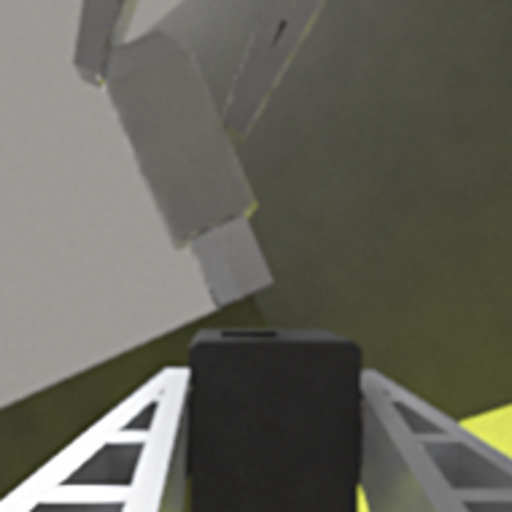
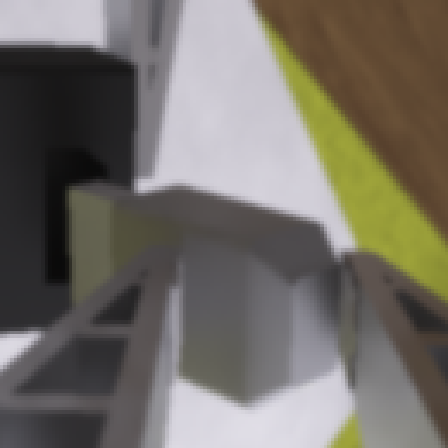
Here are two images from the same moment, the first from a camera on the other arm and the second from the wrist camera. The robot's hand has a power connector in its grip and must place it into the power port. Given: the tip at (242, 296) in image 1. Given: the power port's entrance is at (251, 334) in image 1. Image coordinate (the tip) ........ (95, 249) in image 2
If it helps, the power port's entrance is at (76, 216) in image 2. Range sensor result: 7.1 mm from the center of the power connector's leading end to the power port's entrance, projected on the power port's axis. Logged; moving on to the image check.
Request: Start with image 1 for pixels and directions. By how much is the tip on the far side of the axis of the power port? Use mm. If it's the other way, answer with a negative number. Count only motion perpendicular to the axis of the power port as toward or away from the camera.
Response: 4
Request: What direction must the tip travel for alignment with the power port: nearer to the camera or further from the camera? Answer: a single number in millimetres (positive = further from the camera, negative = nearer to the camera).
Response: -4
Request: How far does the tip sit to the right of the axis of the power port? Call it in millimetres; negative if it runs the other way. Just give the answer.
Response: -2
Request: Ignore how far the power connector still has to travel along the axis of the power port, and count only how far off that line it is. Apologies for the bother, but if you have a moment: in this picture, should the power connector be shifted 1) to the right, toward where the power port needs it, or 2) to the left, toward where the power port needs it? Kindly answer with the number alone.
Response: 1
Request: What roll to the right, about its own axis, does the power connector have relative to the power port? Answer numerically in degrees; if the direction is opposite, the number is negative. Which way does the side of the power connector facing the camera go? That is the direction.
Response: 3
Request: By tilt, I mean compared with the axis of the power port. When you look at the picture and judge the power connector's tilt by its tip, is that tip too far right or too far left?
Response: The tip is too far right.
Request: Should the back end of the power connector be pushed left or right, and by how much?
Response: Right, 24°
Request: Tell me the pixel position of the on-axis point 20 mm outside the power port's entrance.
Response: (251, 227)
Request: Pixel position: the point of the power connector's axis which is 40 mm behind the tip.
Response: (157, 100)
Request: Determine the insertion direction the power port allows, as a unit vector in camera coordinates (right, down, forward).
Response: [0.00, 0.99, 0.12]
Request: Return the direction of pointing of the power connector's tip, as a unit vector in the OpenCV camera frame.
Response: [0.40, 0.91, 0.12]
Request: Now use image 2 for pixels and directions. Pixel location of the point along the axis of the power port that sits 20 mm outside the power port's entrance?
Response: (108, 247)
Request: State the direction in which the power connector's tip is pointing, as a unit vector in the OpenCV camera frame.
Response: [-0.70, -0.24, 0.68]
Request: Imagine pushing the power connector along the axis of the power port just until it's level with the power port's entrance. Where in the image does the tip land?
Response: (84, 238)
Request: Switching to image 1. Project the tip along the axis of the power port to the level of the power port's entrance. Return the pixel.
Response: (242, 333)
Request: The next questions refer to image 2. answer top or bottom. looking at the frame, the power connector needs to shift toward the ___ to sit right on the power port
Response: top
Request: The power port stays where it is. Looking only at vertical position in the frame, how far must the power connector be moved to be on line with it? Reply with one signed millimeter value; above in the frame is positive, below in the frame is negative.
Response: +4 mm
